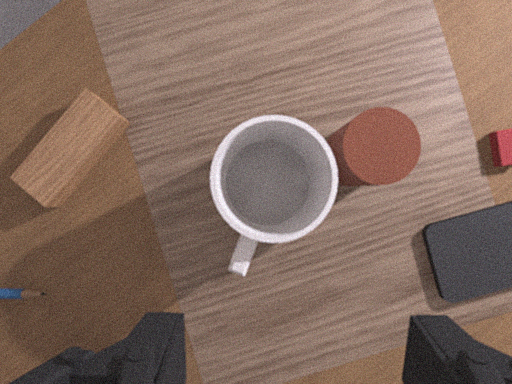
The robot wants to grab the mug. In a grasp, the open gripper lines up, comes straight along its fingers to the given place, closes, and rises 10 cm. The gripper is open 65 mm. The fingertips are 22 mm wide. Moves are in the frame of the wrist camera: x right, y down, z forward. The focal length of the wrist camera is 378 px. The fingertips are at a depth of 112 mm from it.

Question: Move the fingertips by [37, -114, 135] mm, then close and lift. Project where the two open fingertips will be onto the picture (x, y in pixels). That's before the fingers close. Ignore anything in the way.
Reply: [281, 86] and [380, 88]

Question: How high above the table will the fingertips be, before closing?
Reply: 98 mm

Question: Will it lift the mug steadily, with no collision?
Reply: No.

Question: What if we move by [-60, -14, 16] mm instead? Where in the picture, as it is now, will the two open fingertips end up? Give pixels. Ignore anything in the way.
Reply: [17, 285] and [209, 287]

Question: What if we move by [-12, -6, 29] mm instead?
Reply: [168, 299] and [343, 300]

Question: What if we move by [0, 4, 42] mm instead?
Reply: [204, 314] and [364, 315]
